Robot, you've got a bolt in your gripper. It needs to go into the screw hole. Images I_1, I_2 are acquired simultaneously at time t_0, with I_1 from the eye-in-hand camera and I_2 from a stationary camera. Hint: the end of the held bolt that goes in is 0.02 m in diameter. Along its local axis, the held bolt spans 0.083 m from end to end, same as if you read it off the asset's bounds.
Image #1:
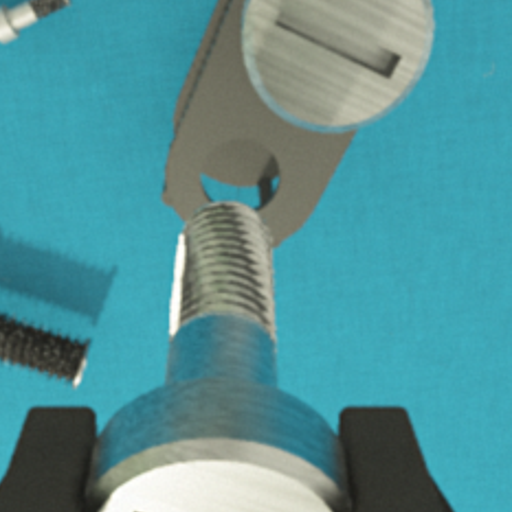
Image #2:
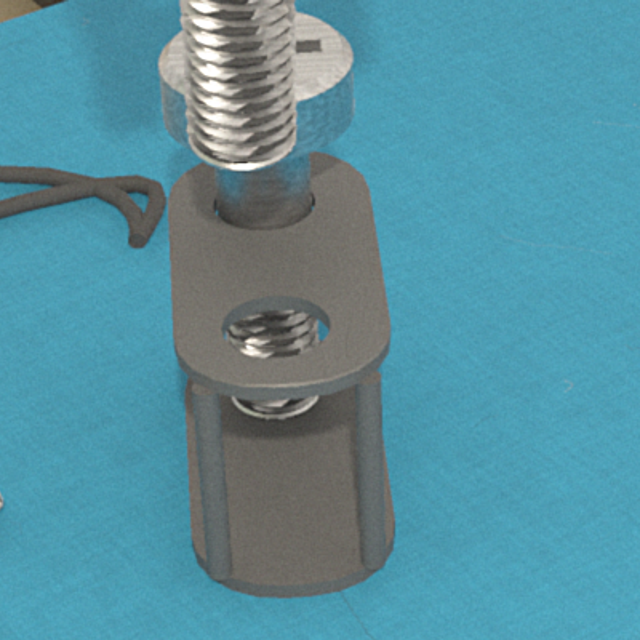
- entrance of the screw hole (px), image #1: [240, 177]
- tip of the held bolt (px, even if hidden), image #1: [225, 239]
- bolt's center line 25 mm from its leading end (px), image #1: [223, 304]
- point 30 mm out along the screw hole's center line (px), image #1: [243, 222]
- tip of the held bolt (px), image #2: [242, 140]
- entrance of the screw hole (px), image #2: [276, 326]
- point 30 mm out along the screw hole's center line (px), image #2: [268, 190]
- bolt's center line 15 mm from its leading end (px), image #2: [240, 71]
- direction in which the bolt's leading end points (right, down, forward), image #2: [-0.01, 0.67, 0.74]
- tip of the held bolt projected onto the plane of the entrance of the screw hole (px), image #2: [254, 330]
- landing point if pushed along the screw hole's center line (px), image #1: [224, 174]

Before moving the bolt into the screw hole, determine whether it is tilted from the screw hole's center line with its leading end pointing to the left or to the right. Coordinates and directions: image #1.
right

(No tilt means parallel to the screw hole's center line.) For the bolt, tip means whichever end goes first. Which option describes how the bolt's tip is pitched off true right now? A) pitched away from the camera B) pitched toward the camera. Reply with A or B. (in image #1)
B

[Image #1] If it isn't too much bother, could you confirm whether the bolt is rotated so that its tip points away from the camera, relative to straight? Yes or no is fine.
No

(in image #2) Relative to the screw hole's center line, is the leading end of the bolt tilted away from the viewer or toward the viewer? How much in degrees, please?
7° away
